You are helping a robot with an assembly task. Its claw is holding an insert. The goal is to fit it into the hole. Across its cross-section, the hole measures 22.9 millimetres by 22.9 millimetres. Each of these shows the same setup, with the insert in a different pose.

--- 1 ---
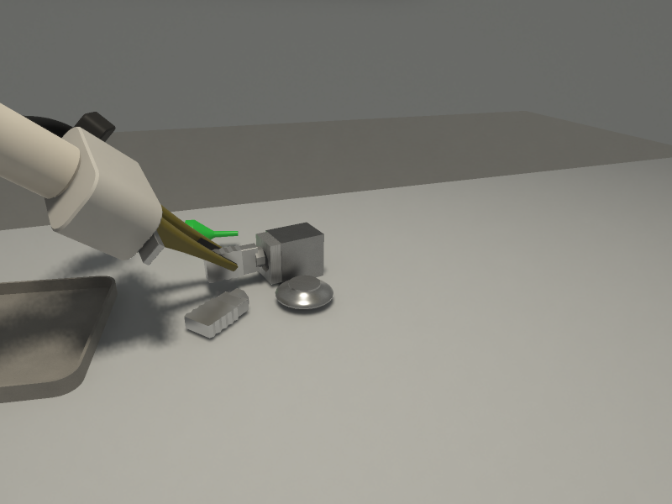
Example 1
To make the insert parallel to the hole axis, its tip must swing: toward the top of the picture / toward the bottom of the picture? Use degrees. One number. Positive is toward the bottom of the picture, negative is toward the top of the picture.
-1

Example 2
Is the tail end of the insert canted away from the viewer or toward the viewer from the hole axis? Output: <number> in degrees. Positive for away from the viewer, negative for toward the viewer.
6

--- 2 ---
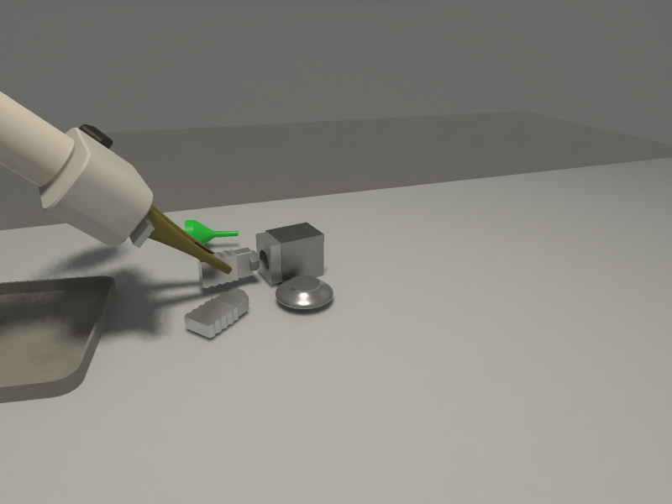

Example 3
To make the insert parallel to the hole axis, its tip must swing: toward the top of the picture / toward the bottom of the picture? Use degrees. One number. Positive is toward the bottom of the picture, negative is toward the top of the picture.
0

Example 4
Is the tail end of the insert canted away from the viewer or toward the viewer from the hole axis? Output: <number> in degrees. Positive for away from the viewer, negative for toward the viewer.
0

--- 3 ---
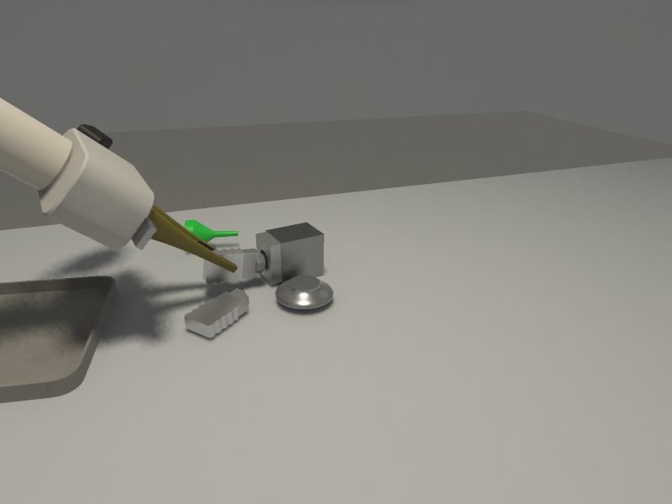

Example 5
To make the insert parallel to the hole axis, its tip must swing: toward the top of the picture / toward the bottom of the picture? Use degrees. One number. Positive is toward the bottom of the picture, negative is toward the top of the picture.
-8

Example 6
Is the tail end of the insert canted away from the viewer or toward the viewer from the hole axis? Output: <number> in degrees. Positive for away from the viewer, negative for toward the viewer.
-3
